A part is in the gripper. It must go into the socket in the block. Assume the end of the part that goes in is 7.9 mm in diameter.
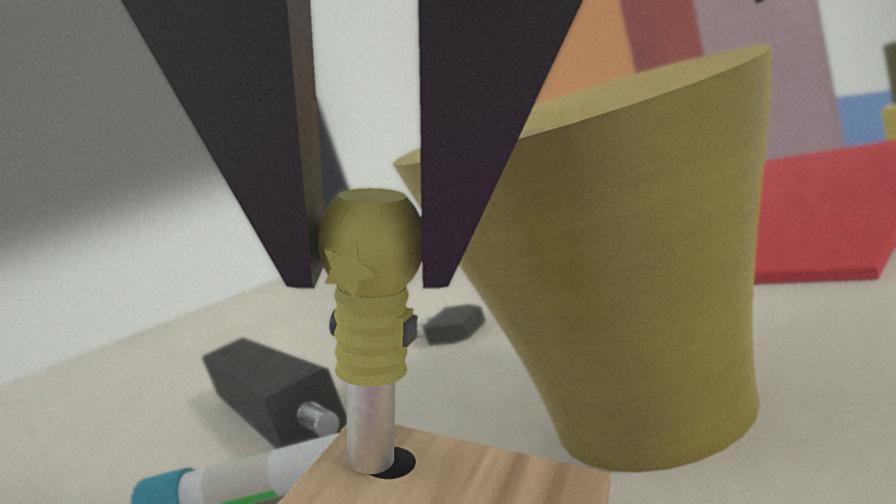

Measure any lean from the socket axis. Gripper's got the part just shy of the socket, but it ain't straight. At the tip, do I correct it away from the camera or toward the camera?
Away

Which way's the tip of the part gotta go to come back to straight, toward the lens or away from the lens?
Away

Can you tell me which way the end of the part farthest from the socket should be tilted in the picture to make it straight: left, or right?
Left

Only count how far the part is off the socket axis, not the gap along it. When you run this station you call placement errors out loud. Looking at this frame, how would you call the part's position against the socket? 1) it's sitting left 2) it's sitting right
1

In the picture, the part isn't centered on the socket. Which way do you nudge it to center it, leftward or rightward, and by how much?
Rightward, 3.2 mm

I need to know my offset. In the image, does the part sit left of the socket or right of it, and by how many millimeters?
Left of it, 3.2 mm
